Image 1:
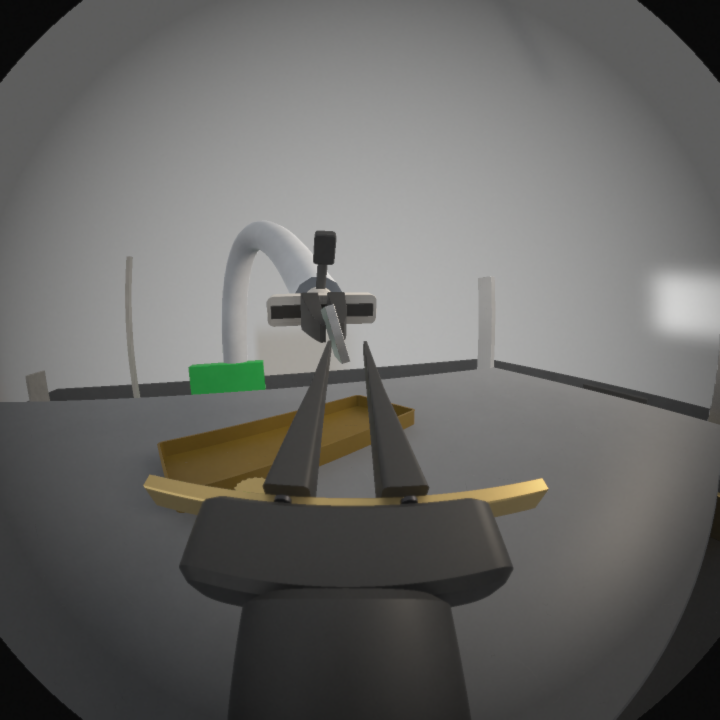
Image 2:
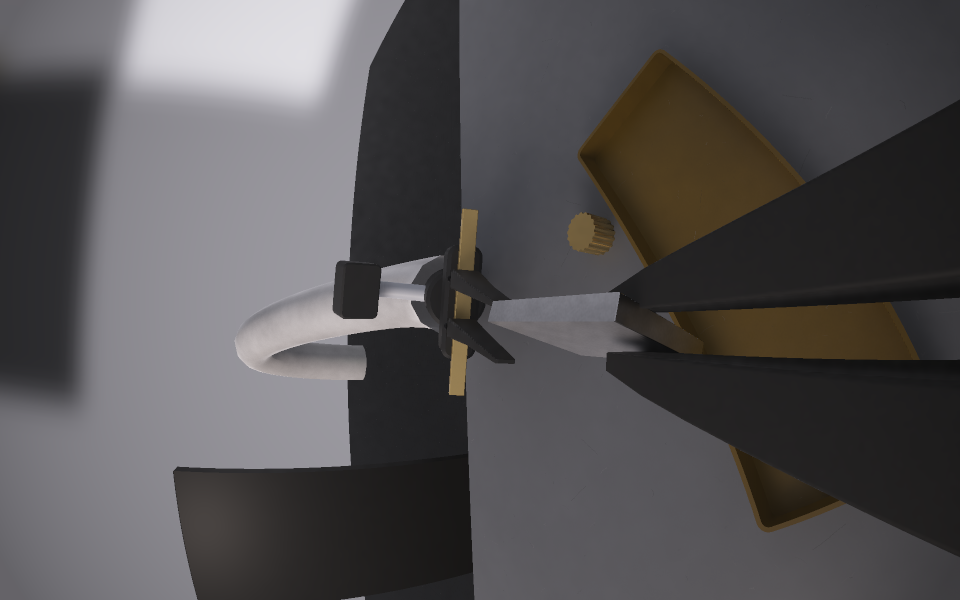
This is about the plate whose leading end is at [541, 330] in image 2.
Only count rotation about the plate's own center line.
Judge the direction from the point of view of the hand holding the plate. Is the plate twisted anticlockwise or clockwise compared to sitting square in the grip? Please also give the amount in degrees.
clockwise, 15 deg

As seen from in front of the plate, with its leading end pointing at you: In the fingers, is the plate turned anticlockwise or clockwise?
anticlockwise

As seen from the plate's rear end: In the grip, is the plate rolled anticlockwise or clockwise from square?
clockwise

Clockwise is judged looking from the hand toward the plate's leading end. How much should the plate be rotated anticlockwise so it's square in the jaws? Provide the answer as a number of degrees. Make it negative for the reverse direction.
15
